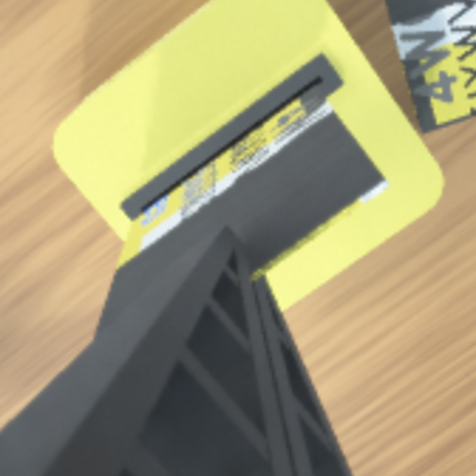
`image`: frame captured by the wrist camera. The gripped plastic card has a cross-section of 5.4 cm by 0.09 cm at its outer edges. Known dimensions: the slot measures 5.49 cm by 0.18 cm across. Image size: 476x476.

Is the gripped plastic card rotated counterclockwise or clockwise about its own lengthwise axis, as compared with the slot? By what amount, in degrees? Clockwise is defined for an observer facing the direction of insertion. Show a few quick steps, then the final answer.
Across its leading end, its midline runs from [137, 219] to [311, 90]
Matched to the slot, that would run from [137, 219] to [311, 90]
So it's rolled about 0°
Answer: 0°

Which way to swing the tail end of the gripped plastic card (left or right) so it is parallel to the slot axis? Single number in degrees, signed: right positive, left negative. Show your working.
Leading end at [222, 156]
50 mm back along its center line: [223, 219]
If it were straight, that would be at [223, 219]
The difference has a component of 0.0 px left
At about 5.62 px/mm, that's 0.0 / 5.62 = 0.0 mm
Its tail end leans asin(0.0 / 50) = 0° that way
Answer: 0
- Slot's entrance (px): [229, 146]
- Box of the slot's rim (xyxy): [141, 76, 321, 212]
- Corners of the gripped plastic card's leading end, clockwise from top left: [136, 217], [310, 88], [312, 91], [139, 220]
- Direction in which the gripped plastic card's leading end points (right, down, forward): [-0.04, -0.33, 0.94]

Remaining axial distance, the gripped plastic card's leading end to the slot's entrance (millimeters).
Hard to tell when looking along the axis: roughly 0 to 13 mm. A side view would settle it.
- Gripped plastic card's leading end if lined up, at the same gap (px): [230, 153]
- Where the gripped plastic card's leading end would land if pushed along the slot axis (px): [222, 149]
